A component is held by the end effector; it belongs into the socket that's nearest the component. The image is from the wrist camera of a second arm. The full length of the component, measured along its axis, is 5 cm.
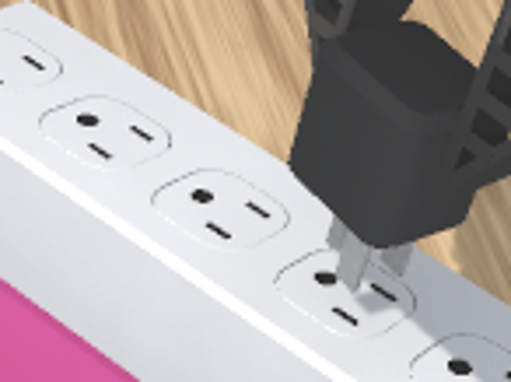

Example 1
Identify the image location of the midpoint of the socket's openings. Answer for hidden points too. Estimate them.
[346, 292]
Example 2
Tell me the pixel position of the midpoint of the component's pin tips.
[353, 261]
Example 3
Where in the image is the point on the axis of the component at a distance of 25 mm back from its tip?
[384, 167]
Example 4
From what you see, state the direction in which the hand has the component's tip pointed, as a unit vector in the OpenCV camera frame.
[-0.29, 0.75, 0.60]
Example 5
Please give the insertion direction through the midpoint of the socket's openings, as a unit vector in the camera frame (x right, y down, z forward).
[-0.22, 0.79, 0.58]
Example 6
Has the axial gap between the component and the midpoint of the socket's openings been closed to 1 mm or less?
no
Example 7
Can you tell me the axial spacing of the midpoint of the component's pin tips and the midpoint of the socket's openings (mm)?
8.2
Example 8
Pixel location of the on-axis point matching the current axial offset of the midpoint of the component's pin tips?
[353, 261]
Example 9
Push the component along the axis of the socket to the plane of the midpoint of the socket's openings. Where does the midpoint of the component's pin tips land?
[346, 291]
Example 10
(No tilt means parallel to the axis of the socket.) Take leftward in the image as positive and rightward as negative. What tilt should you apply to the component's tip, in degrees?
-4°
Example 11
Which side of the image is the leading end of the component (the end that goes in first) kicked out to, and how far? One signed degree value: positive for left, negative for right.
4°
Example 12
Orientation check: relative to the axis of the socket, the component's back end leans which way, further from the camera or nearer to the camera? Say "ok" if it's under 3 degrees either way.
ok
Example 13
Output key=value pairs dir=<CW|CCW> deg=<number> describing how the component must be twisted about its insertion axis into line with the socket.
dir=CCW deg=10
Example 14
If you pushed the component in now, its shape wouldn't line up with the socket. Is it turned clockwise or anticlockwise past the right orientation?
It's turned clockwise past it.
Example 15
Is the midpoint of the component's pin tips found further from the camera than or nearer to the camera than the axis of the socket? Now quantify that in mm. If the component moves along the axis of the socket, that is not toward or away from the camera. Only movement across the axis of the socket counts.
0.1 mm further
